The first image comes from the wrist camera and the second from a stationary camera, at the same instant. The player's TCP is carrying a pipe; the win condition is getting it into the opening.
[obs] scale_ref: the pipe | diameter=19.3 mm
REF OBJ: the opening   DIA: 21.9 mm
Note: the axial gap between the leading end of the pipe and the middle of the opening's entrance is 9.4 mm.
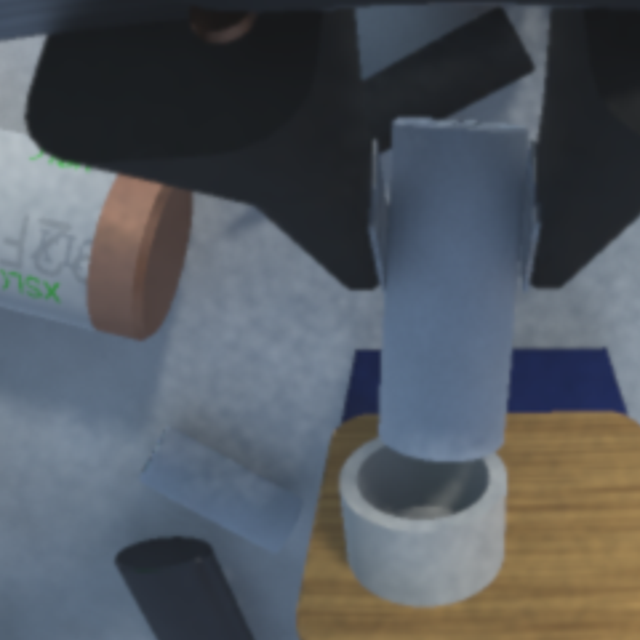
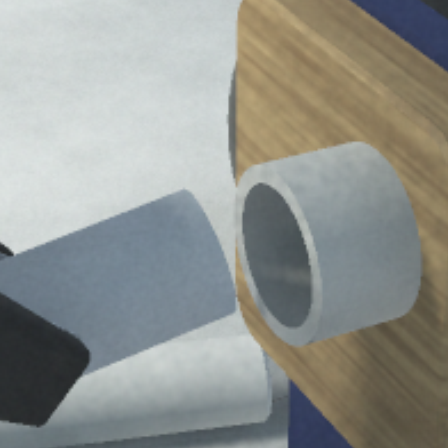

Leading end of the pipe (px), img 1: (441, 434)
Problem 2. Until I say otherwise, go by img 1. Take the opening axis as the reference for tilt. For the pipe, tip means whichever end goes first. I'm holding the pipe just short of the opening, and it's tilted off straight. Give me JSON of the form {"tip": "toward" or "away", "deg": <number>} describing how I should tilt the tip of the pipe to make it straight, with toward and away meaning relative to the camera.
{"tip": "away", "deg": 12}
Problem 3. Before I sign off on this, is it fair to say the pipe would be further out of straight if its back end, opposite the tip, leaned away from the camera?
Yes
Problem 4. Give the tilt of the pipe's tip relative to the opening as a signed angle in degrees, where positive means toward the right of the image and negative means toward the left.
-4°
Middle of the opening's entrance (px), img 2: (276, 256)
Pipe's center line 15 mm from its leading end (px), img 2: (111, 290)
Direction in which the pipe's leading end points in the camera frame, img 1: [-0.07, 0.95, 0.30]
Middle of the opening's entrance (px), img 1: (422, 476)
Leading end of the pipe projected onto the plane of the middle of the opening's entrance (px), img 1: (442, 482)
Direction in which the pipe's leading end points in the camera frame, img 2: [0.88, -0.37, 0.30]
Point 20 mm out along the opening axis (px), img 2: (150, 289)
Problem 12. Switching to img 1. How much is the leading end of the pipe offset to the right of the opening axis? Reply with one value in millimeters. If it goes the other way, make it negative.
+3.1
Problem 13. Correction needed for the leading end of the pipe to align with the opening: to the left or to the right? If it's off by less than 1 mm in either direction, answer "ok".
Left
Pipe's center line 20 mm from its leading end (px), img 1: (449, 309)
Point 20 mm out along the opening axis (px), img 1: (419, 370)
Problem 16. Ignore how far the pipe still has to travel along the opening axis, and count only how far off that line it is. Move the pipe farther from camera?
Yes
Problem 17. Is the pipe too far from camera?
No
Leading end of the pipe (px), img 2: (208, 251)
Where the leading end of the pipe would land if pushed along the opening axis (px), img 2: (266, 236)
